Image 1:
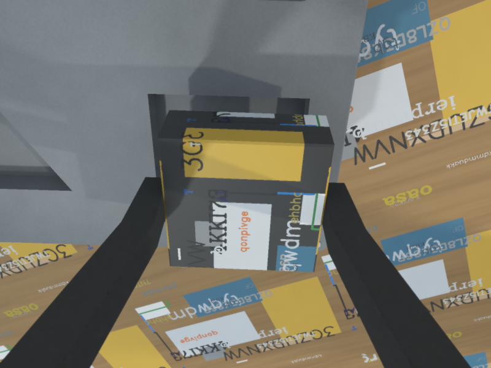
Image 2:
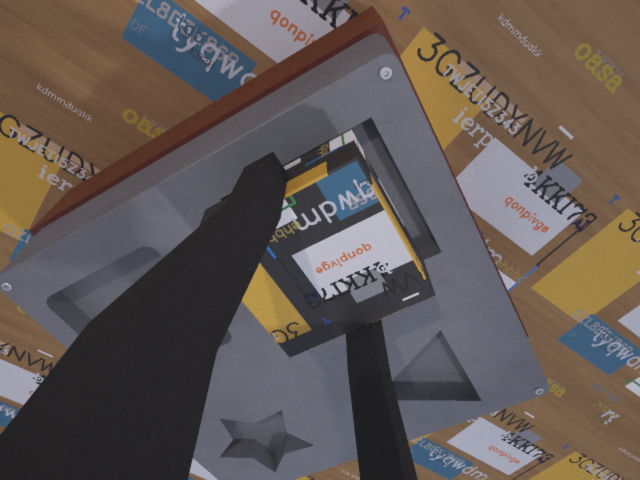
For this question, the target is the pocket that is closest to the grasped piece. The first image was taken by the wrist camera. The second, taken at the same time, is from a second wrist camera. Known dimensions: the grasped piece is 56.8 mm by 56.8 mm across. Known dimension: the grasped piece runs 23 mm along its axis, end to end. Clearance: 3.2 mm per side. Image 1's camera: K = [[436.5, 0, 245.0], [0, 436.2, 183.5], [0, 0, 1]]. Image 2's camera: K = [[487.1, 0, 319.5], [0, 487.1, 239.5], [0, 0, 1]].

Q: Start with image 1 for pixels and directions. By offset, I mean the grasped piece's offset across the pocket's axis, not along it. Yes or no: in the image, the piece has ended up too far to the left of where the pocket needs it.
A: No
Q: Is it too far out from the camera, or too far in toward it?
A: Too far in toward the camera, 3 mm.
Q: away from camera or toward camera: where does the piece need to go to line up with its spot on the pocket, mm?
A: away from camera, 3 mm
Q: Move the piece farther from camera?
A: Yes
